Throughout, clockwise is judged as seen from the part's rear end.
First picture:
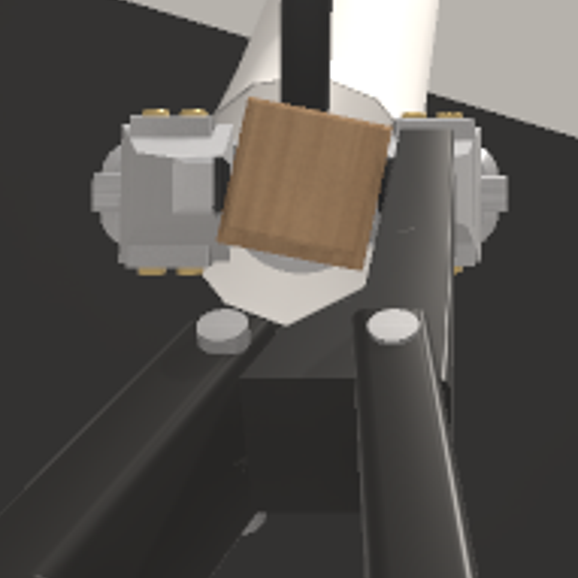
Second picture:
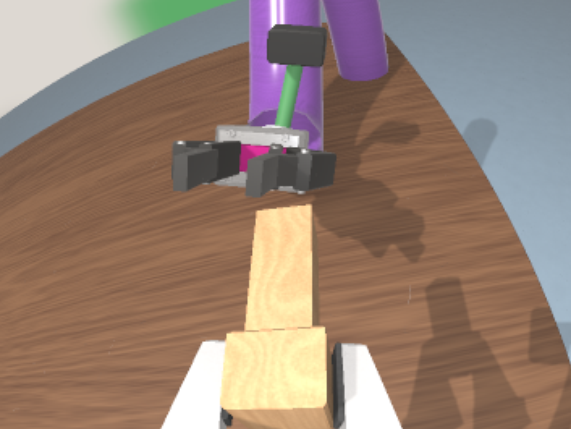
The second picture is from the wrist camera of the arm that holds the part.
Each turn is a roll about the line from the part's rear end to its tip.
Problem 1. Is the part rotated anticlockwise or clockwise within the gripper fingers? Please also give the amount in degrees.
11 degrees anticlockwise
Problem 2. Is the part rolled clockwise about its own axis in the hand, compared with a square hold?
No
